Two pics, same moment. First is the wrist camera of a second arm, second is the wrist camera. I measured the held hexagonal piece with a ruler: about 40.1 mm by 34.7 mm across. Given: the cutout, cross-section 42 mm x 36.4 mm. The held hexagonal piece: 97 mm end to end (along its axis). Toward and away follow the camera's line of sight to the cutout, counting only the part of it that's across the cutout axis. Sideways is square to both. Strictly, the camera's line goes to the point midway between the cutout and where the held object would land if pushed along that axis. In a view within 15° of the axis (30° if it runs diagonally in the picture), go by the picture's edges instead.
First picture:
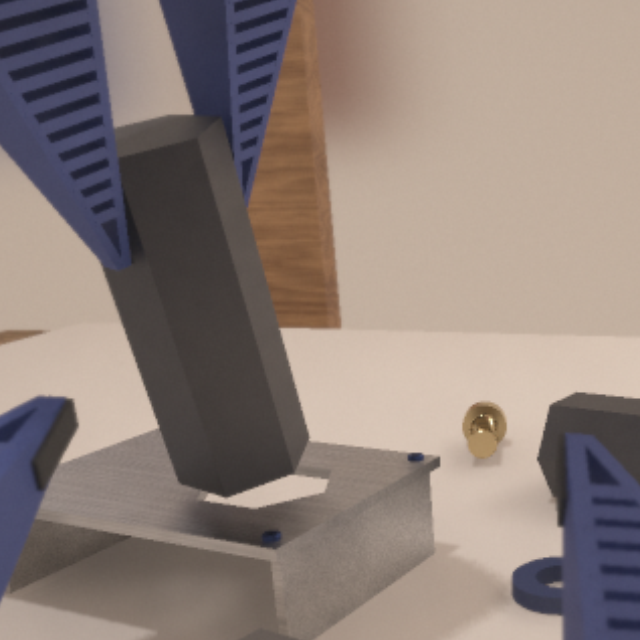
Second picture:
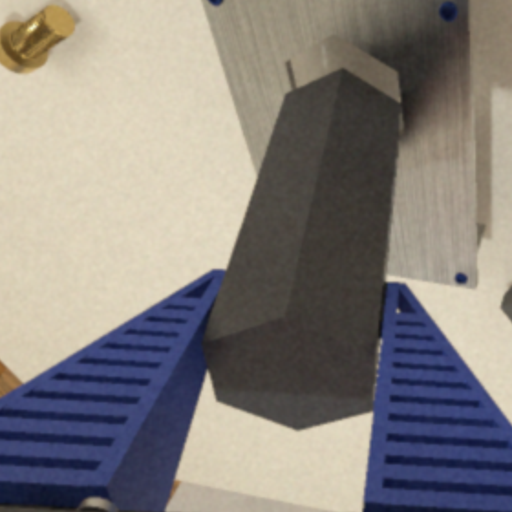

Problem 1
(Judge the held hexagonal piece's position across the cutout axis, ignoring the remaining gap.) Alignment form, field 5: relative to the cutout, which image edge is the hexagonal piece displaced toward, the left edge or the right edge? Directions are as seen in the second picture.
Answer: Right edge

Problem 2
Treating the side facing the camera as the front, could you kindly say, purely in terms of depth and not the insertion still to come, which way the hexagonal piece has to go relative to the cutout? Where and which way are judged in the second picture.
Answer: Toward the front

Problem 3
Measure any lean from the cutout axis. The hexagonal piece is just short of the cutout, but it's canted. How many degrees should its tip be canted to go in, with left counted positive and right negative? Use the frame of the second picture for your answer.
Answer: -11.4°

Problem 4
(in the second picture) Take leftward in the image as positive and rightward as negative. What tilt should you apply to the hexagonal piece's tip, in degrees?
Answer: -11.4°

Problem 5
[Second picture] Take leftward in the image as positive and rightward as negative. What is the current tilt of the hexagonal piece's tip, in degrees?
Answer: 11.4°

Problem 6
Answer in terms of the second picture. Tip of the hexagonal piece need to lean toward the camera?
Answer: Yes

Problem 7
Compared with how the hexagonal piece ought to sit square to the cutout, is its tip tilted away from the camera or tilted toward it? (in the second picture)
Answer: Away from the camera

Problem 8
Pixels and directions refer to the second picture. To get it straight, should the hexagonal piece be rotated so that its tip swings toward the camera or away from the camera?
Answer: Toward the camera

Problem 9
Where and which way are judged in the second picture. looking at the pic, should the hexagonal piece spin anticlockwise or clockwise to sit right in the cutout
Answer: anticlockwise
